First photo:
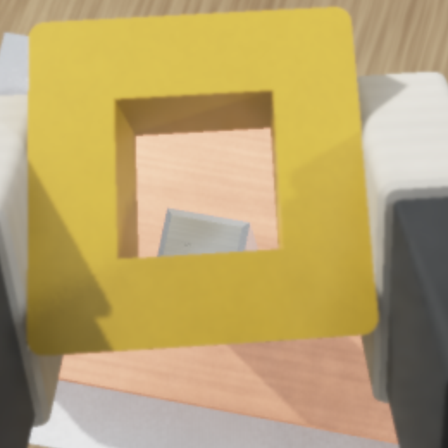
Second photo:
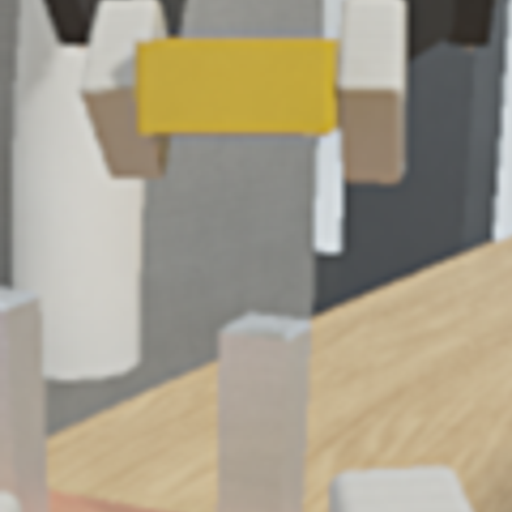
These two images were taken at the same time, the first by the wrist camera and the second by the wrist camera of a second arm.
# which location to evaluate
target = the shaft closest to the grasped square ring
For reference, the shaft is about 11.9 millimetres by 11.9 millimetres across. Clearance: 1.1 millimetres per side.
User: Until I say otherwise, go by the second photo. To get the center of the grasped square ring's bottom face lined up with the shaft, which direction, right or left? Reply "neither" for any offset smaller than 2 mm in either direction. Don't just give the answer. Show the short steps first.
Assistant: Leading end at (246, 128), shaft at (266, 323)
Gap along the axis ≈ 32.6 mm
Pushed straight on, it lands at (241, 325)
Its miss has a component of 25.3 px left
Scale that way ≈ 6.04 px/mm
Offset = 25.3 / 6.04 = 4.2 mm
Final answer: right

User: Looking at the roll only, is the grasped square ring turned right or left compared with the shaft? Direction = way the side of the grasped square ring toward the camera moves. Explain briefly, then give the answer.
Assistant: Across its leading end, its midline runs from (155, 128) to (338, 129)
Matched to the shaft, that would run from (162, 127) to (334, 130)
So it's rolled about 14° right
Final answer: right

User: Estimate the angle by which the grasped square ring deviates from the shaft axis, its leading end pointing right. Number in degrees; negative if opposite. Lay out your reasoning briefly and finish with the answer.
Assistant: Leading end at (246, 128)
10 mm back along its center line: (246, 65)
If it were straight, that would be at (248, 66)
The difference has a component of 2.0 px left
At about 6.39 px/mm, that's 2.0 / 6.39 = 0.3 mm
Its rear end leans asin(0.3 / 10) = 2° that way, so its leading end points right
Final answer: 2

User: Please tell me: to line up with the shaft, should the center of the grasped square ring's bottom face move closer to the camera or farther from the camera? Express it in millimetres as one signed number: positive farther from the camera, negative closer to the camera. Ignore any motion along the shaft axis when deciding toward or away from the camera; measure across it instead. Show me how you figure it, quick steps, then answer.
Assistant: Leading end at (246, 128), shaft at (266, 323)
Gap along the axis ≈ 32.6 mm
Pushed straight on, it lands at (241, 325)
Its miss has a component of 3.0 px closer to the camera
Scale that way ≈ 1.44 px/mm
Offset = 3.0 / 1.44 = 2.1 mm
Final answer: 2.1

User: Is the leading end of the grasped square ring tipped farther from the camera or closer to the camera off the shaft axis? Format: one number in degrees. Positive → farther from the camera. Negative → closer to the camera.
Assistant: 0
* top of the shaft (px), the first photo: (199, 256)
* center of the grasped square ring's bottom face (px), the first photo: (206, 198)
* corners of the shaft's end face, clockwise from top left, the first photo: (171, 214), (241, 227), (228, 299), (156, 286)
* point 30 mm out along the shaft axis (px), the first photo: (172, 229)
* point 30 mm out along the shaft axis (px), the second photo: (272, 143)
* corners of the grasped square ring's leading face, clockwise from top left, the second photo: (134, 135), (174, 122), (344, 123), (332, 135)
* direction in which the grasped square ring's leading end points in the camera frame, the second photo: [0.00, 0.91, 0.40]
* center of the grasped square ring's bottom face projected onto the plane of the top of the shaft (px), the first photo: (226, 235)
